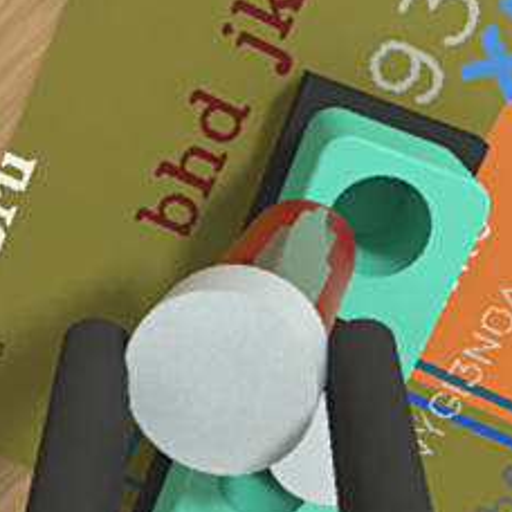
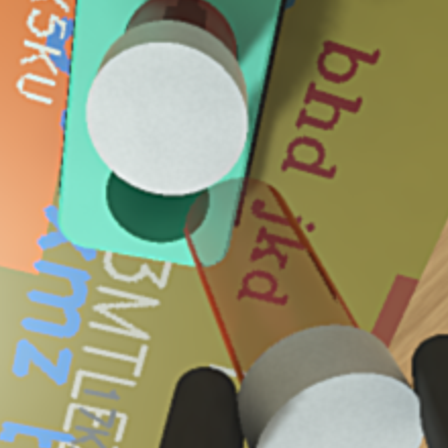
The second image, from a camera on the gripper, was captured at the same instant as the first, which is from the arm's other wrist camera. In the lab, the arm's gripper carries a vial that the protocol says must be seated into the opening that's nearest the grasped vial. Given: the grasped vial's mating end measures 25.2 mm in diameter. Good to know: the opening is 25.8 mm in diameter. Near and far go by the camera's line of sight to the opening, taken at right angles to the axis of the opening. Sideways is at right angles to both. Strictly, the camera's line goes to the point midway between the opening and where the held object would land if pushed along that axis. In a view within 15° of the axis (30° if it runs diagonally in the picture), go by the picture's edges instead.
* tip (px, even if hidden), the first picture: (300, 253)
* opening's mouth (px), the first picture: (378, 227)
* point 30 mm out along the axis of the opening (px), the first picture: (397, 268)
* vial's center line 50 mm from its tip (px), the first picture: (256, 325)
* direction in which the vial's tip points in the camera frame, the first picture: [0.22, -0.33, 0.92]
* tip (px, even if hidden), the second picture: (237, 224)
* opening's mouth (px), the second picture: (158, 197)
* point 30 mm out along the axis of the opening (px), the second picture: (147, 256)
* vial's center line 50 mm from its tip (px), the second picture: (295, 347)
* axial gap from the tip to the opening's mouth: 20 mm
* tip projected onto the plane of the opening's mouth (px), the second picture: (237, 187)
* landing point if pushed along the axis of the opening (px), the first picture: (295, 226)

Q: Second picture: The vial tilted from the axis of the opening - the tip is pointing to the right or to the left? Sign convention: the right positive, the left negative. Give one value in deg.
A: -13

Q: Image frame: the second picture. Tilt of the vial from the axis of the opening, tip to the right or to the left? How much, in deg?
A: left, 13 degrees

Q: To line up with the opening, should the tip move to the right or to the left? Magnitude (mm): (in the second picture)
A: left, 19 mm

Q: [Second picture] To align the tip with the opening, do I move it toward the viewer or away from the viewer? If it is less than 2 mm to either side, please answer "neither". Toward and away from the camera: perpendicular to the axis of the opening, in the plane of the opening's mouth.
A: away

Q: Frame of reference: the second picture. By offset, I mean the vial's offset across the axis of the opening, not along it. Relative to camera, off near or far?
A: Near
